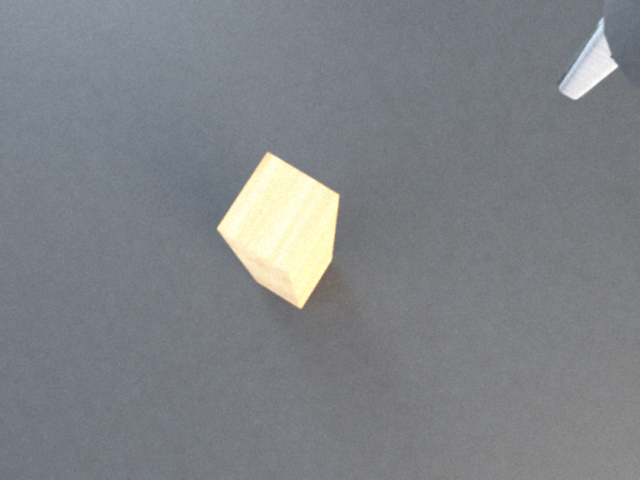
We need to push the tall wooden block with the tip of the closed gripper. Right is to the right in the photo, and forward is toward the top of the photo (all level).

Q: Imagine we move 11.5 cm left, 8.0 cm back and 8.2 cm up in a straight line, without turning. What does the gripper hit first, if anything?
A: The tall wooden block
